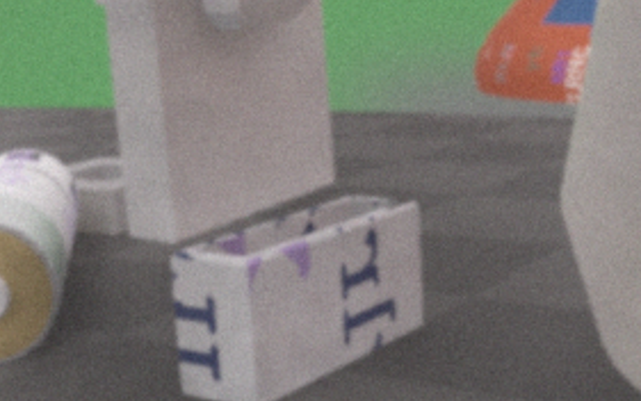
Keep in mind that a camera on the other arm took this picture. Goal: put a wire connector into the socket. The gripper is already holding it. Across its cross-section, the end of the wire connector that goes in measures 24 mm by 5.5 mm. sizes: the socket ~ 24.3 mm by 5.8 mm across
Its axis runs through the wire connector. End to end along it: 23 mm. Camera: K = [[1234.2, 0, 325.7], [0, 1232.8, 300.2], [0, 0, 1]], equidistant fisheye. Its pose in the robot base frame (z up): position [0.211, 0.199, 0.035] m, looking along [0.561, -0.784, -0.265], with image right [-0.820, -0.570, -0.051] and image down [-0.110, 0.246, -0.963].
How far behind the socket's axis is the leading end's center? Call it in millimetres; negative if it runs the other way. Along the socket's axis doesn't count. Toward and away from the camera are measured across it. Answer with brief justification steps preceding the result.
Leading end at (238,210), socket at (303,224)
Gap along the axis ≈ 0.7 mm
Pushed straight in, it lands at (239,217)
Its miss has a component of 11.6 px away from the viewer
Scale that way ≈ 2.16 px/mm
Offset = 11.6 / 2.16 = 5.4 mm
=> 5.4
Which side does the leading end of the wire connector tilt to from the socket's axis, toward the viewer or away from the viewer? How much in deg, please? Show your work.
If it were straight, the wire connector would be seen about 79° from end-on
It's seen about 77° from end-on
Its tail end leans 79 - 77 = 2° toward the viewer, so its leading end points away from the viewer
=> 2° away
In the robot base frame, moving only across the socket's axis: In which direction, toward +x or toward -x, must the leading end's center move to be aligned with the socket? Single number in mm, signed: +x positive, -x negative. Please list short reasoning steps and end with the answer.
Move to the right ≈ 5.8 mm, along [-0.79, -0.62, 0.00]
Move away from the viewer ≈ -5.4 mm, along [0.62, -0.79, 0.00]
x: 5.8 × -0.79 + -5.4 × 0.62 = -7.9 mm
=> -7.9
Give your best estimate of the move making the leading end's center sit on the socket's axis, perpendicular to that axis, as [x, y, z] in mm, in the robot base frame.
[-7.9, 0.6, 0.0]
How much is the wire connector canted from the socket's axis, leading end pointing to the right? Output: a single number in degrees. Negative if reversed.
1
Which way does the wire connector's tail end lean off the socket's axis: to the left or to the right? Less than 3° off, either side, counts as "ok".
ok
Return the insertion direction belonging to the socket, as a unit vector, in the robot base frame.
[0.00, 0.00, -1.00]
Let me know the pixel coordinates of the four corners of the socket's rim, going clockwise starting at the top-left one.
(191,251), (351,198), (401,202), (244,257)
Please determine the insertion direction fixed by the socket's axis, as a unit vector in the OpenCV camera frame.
[0.05, 0.96, 0.26]
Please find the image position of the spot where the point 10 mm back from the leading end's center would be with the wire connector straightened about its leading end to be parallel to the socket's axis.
(232,104)
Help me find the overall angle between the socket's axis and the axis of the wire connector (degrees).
2
